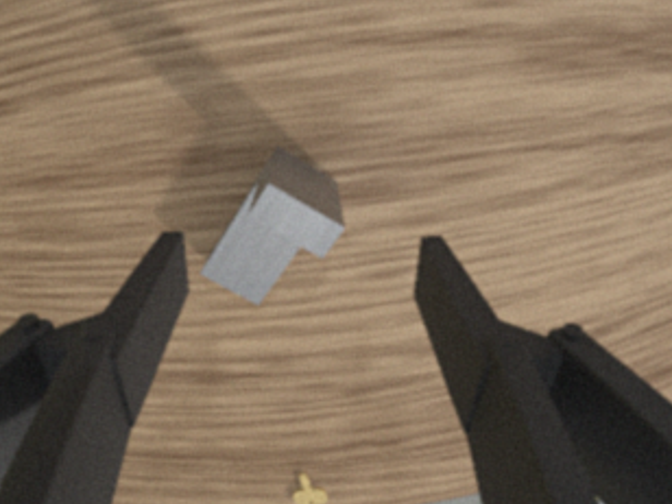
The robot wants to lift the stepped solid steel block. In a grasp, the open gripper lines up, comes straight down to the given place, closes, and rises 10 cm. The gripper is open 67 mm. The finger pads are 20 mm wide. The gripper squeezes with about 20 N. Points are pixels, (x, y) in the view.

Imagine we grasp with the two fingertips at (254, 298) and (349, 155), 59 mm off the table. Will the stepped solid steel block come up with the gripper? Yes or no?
No
